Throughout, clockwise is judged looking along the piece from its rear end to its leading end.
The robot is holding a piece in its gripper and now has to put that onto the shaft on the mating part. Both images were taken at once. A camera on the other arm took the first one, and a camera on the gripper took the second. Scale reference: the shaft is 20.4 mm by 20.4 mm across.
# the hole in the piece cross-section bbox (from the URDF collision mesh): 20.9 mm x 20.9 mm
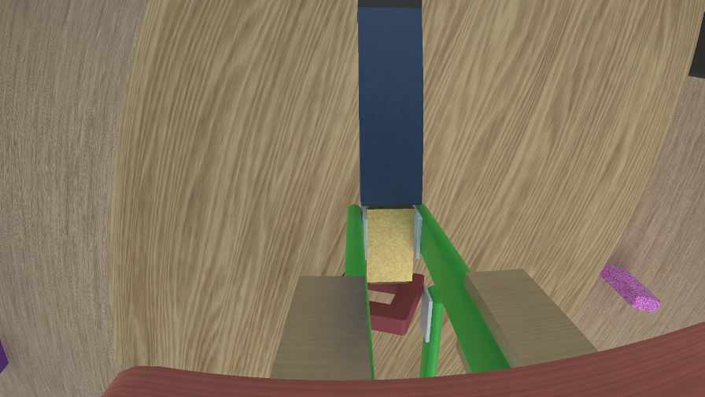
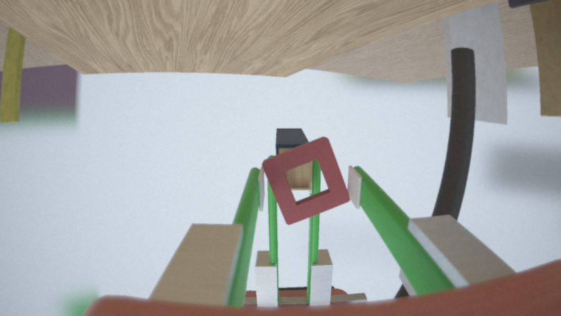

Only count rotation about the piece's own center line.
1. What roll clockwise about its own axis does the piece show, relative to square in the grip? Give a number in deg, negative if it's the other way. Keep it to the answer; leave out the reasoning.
-21
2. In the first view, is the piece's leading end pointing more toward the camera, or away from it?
toward
